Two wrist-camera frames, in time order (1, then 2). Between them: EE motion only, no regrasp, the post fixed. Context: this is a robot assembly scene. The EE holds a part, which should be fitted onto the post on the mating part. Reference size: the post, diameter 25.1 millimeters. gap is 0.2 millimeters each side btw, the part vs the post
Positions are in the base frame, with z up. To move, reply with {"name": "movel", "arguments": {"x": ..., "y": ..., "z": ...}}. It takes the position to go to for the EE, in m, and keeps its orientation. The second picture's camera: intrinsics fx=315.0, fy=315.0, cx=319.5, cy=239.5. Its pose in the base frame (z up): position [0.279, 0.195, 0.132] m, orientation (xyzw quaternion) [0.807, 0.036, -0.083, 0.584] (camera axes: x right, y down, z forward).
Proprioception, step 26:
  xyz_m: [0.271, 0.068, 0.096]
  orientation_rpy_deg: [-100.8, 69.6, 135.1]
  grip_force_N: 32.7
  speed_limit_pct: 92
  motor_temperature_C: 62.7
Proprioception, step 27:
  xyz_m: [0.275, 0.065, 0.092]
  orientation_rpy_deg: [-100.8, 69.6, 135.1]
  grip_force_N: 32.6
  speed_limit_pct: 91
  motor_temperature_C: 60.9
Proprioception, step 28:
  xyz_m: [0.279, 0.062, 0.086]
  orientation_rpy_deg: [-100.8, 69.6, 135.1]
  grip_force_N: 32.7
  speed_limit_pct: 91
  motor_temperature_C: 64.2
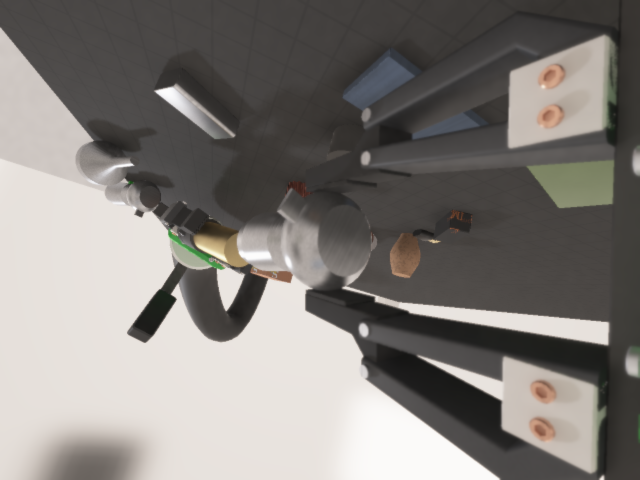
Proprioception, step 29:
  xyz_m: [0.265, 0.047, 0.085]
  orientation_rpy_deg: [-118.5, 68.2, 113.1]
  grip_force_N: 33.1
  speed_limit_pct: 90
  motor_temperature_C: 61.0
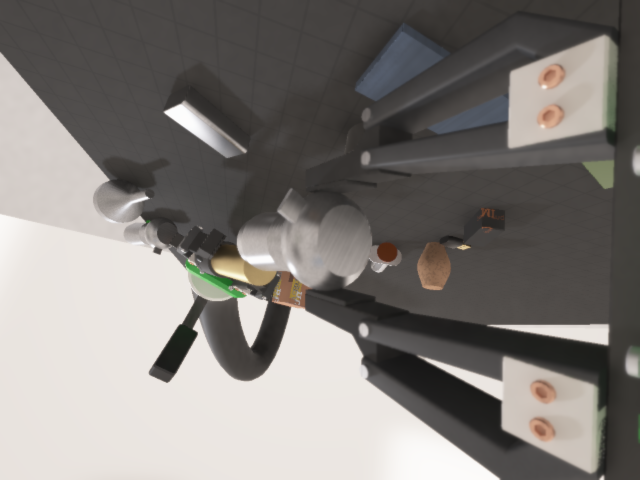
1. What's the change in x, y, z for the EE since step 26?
[-0.006, -0.021, -0.011]
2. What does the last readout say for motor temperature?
61.0 C
